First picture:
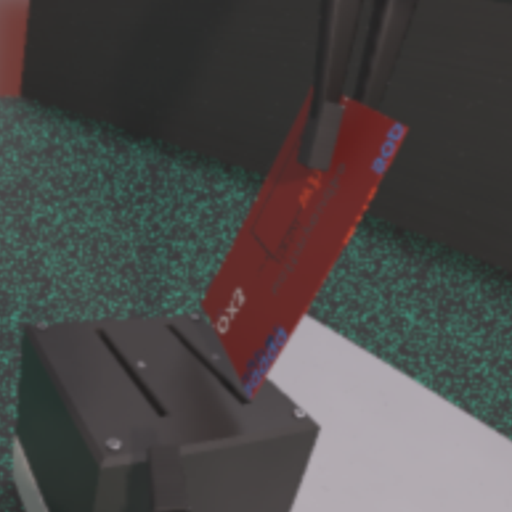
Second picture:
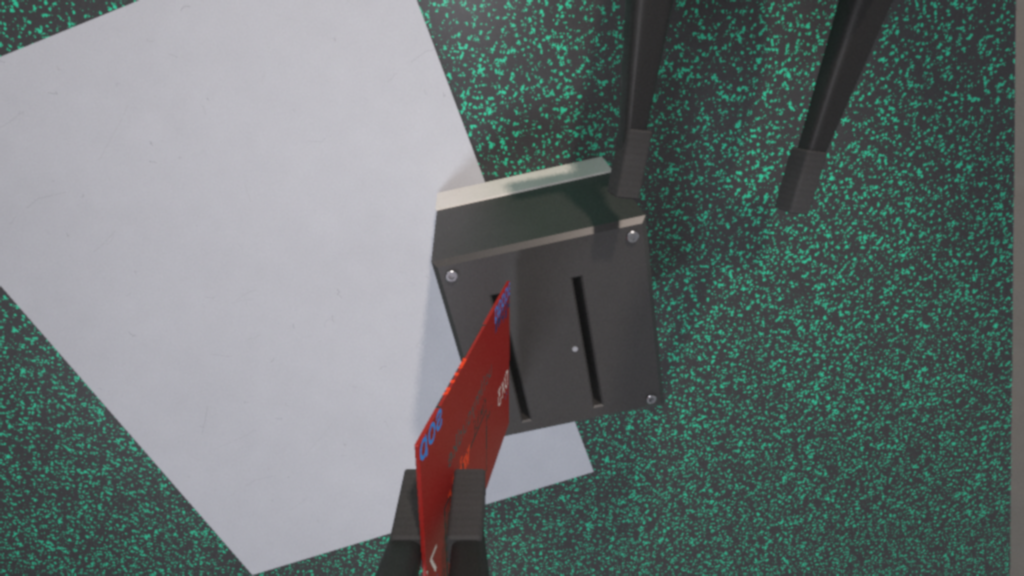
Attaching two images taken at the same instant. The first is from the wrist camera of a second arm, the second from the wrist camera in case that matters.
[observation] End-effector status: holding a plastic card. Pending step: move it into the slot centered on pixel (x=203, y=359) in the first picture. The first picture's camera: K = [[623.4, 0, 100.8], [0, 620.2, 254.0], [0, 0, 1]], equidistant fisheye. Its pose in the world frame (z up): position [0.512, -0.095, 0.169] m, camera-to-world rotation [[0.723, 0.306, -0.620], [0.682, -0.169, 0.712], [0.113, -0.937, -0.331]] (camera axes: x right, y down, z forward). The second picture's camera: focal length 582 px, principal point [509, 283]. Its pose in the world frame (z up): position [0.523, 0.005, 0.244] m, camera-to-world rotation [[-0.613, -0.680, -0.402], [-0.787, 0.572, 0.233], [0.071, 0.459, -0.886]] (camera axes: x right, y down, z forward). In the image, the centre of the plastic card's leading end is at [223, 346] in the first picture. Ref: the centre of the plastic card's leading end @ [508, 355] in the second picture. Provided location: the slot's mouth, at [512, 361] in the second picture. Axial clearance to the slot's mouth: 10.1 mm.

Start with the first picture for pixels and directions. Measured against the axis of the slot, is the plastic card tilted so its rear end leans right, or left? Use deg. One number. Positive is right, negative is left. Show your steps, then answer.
Tip at [223, 346]
50 mm back along its center line: [299, 210]
If it were straight, that would be at [254, 195]
The difference has a component of 48.0 px right
At about 3.37 px/mm, that's 48.0 / 3.37 = 14.2 mm
Its rear end leans asin(14.2 / 50) = 16° that way, so its tip points left
=> 16

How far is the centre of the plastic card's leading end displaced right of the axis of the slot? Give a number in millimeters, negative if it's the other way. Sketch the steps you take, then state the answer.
Tip at [223, 346], slot at [203, 359]
Gap along the axis ≈ 10.1 mm
Pushed straight in, it lands at [217, 373]
Its miss has a component of 17.5 px right
Scale that way ≈ 3.0 px/mm
Offset = 17.5 / 3.0 = 5.8 mm
=> 5.8

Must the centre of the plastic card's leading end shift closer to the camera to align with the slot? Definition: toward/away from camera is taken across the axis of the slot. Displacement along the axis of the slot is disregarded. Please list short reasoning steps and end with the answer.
The first picture: tip at [223, 346], slot at [203, 359]
The second picture: tip at [508, 355], slot at [512, 361]
Let g be the gap along the axis, d the offset away from the first picture's camera, and s the offset to the right in the first picture
s ≈ 5.8 mm
In the first picture it looks 5.2 mm out along the axis: 0.89 g + 0.46 d - 0.01 s = 5.2
In the second picture it looks -1.1 mm across the axis (right is positive): -0.5 d - 0.87 s = -1.1
Solving: g = 10.0 mm, d = -7.9 mm
=> No

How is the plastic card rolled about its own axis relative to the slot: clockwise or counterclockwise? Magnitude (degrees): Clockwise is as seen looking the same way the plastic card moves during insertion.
12° clockwise
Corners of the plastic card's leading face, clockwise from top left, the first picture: [201, 305], [203, 306], [250, 396], [247, 395]
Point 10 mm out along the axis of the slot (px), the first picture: [208, 332]
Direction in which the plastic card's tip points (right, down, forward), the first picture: [-0.38, 0.85, 0.36]
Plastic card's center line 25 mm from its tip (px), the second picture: [491, 395]
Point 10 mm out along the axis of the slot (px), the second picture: [514, 378]
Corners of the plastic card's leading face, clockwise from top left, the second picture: [507, 284], [509, 285], [508, 420], [506, 419]
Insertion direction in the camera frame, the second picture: [-0.07, -0.46, 0.89]
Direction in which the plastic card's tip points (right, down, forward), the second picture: [0.20, -0.36, 0.91]
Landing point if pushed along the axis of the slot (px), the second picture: [506, 339]

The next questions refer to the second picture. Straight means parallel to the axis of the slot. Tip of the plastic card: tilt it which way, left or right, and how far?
15° to the left

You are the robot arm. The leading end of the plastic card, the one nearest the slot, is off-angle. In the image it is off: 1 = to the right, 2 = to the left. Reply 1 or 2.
1
